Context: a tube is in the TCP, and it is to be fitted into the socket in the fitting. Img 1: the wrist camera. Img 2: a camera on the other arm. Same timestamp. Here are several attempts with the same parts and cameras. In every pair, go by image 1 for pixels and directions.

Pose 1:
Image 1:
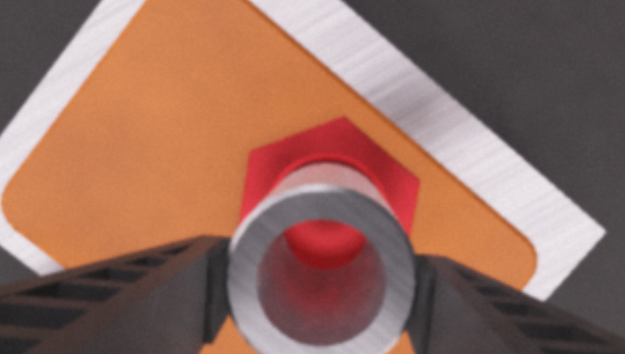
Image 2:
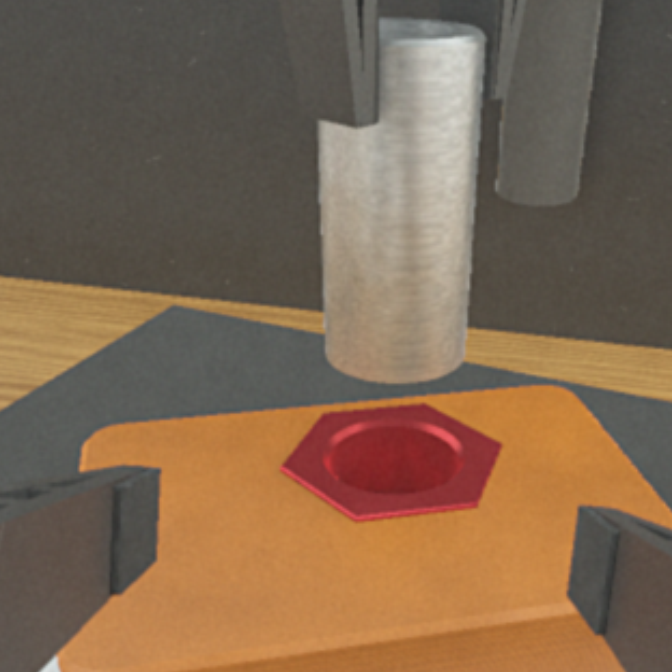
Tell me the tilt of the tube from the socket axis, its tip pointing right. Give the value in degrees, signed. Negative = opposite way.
0.0
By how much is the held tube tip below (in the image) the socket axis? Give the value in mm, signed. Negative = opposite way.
0.0
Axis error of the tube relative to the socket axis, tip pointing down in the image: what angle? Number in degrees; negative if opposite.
0.0
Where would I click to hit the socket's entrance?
[327, 215]

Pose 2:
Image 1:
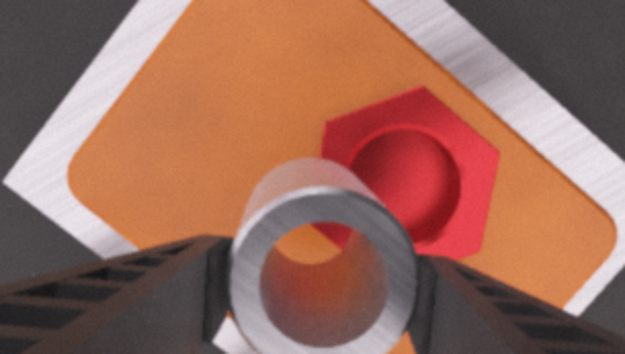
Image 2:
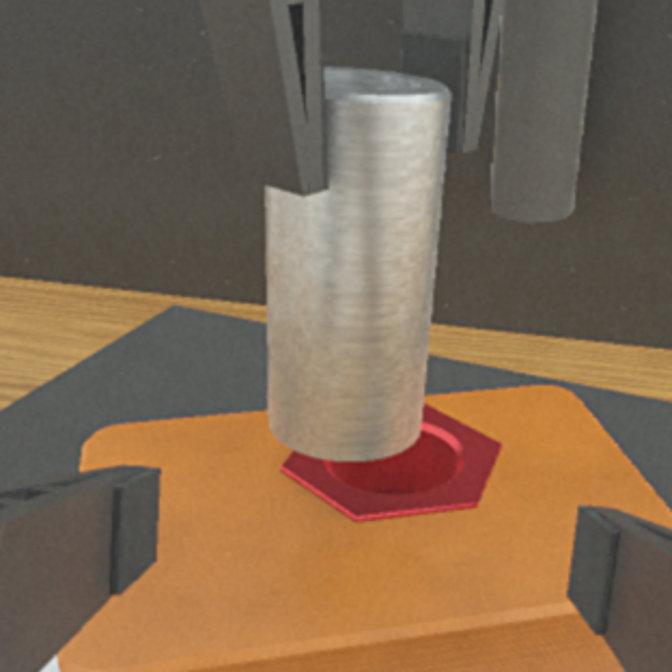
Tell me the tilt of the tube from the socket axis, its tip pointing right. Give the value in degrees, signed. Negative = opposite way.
-3.4
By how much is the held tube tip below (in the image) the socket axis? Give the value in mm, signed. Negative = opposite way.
+6.6
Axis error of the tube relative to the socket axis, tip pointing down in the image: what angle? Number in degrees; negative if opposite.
-1.1
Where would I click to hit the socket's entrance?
[404, 188]

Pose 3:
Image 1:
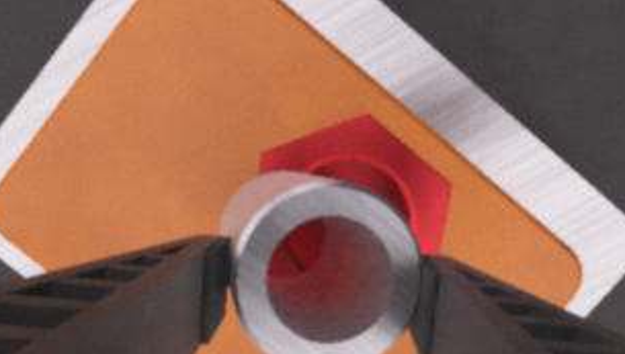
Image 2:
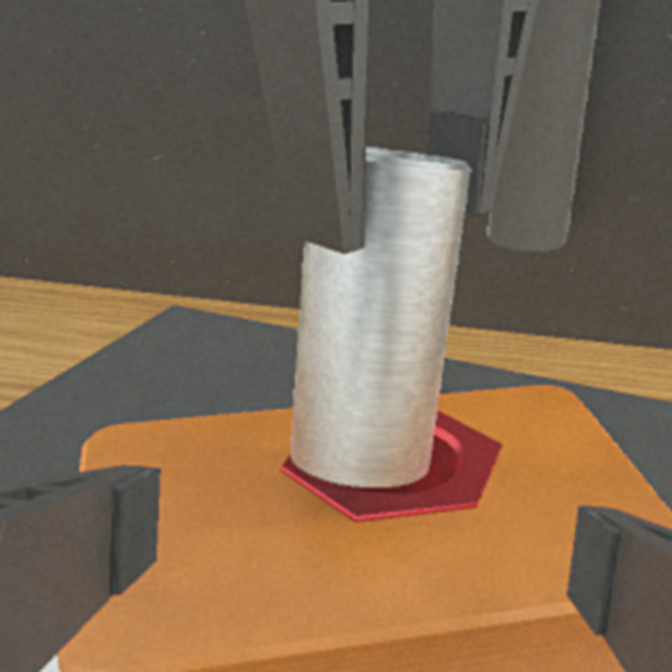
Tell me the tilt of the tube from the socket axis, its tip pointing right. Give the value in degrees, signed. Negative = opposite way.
-11.7
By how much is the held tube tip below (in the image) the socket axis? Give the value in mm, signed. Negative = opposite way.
+2.4
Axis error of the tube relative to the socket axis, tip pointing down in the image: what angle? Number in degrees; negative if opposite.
+1.8
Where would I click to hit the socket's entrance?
[348, 223]

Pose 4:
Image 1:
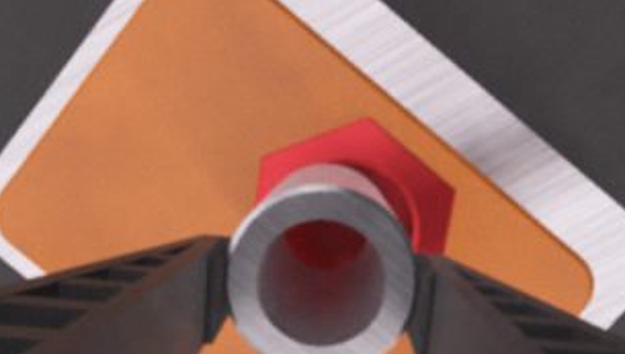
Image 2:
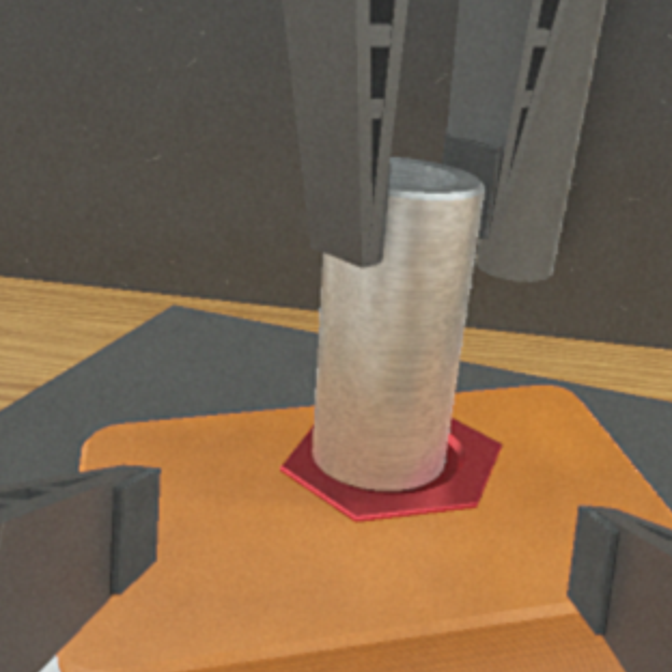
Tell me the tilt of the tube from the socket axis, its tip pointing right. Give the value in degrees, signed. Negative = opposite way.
-4.8
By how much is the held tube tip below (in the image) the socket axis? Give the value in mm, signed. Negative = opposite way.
-0.4
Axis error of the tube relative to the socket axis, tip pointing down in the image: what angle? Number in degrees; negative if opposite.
-2.4
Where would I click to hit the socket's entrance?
[349, 229]

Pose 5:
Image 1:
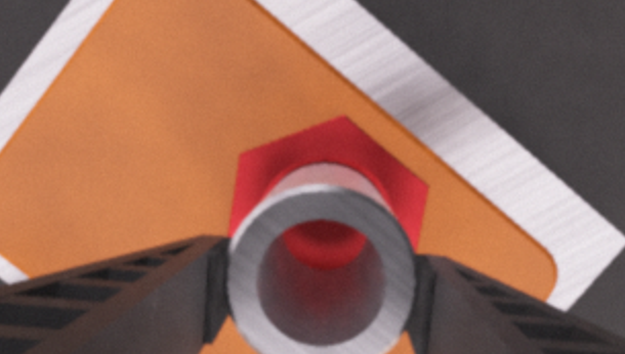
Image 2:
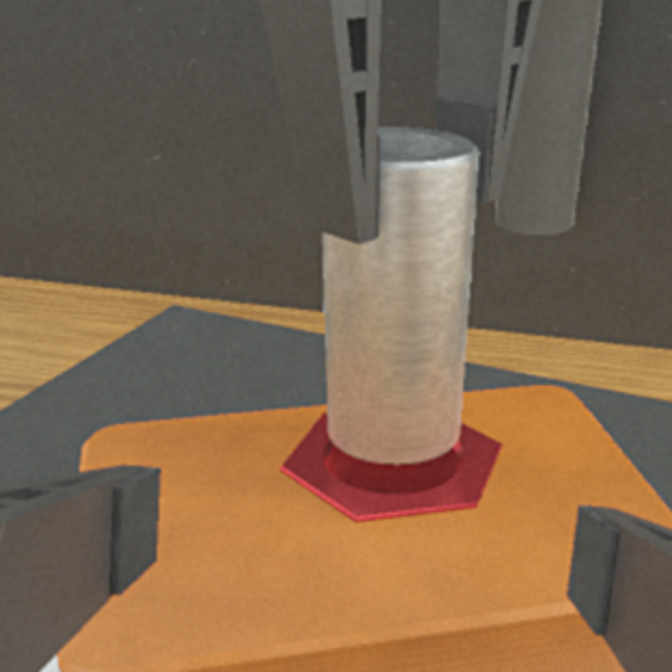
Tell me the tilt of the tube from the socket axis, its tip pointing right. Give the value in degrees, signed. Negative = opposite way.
-0.3
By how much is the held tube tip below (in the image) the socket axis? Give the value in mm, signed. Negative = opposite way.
+0.1
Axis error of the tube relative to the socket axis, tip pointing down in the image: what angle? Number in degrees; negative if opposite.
0.0
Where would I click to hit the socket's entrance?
[325, 224]

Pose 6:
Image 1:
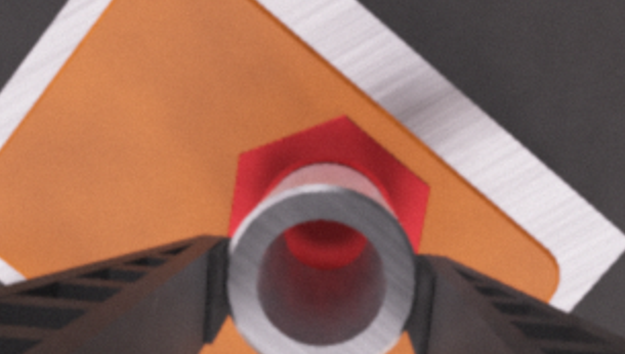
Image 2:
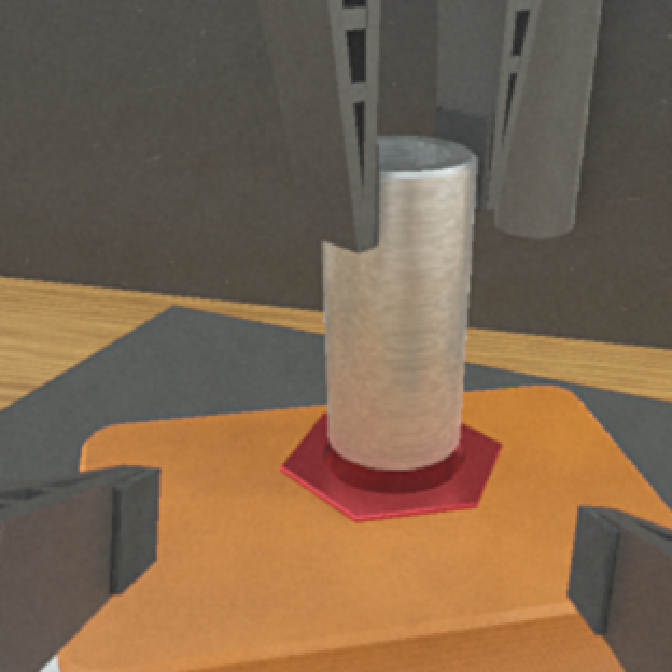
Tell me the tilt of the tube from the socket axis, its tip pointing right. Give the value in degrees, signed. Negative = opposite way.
0.0
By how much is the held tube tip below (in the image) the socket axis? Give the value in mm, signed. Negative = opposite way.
0.0
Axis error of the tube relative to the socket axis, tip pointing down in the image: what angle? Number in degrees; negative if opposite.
0.0
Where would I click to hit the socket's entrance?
[326, 225]
